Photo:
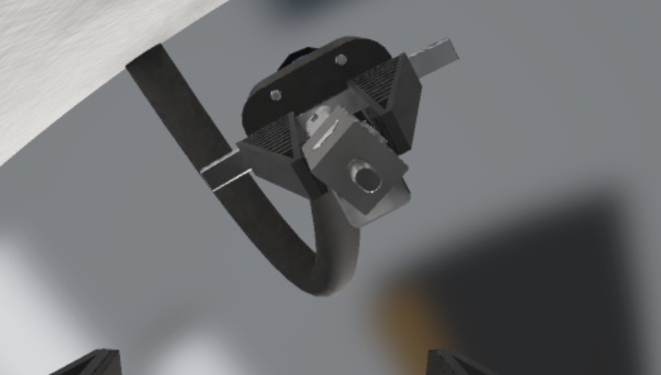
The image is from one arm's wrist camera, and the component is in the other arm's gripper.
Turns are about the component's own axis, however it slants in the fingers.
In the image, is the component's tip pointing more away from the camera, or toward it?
toward

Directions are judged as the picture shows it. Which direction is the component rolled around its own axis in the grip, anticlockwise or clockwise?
anticlockwise
